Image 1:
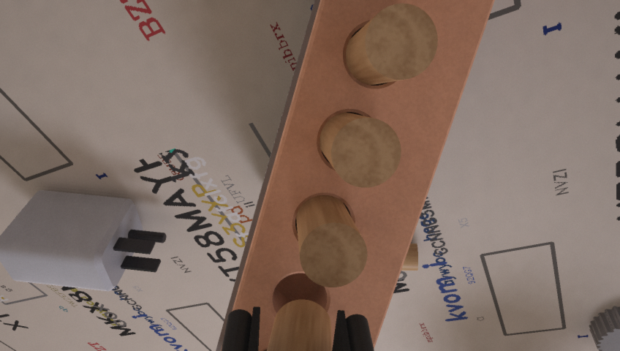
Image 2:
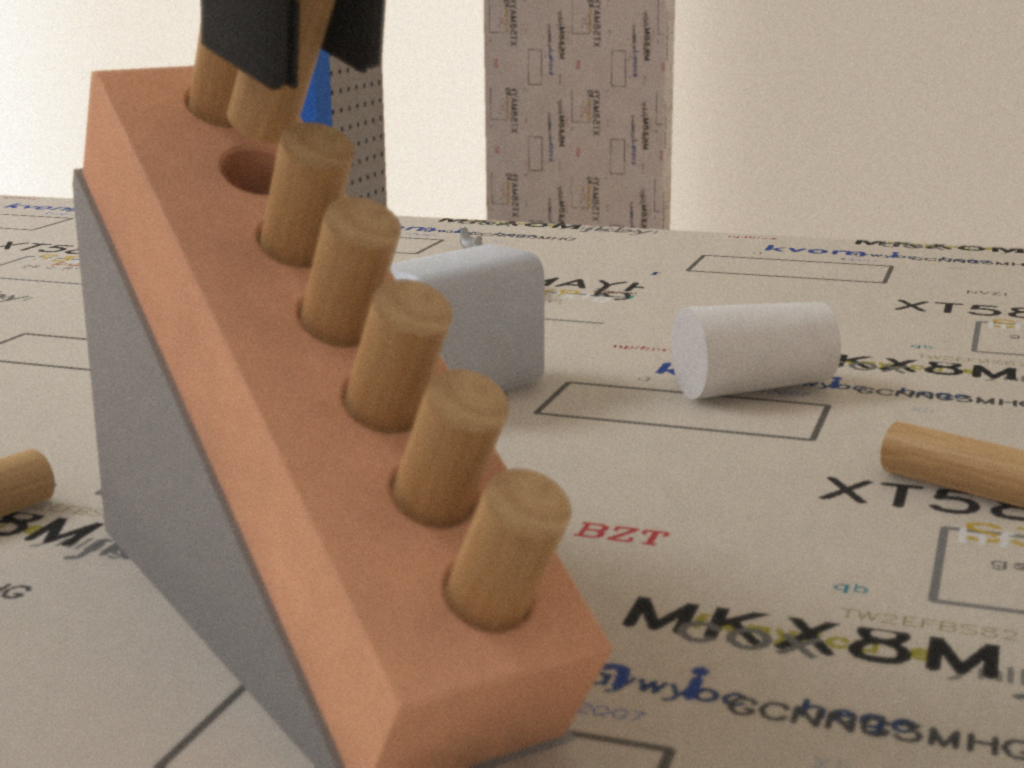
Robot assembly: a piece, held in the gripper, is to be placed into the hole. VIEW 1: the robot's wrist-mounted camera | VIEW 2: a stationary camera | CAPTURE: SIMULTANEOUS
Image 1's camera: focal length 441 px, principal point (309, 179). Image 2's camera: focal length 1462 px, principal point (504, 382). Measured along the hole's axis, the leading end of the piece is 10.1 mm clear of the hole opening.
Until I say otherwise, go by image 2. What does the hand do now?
Swing the piece's back end 4 degrees left and 4 degrees to the near side, pivoting on its leading end. Move the piece 0.09 cm right and 0.06 cm to the near side. Then push it straight in.
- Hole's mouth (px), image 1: (299, 300)
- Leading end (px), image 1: (302, 326)
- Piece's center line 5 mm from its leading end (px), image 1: (301, 338)
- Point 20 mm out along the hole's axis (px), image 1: (303, 347)
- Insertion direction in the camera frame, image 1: [-0.05, -0.18, 0.98]
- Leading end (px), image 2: (261, 121)
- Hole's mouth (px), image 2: (257, 169)
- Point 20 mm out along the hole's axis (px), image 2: (275, 79)
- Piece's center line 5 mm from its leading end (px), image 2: (268, 98)
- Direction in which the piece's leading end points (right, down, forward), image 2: [-0.34, 0.71, 0.62]
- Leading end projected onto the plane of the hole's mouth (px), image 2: (253, 166)
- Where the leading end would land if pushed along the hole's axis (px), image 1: (300, 304)
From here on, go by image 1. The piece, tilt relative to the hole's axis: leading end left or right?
Right
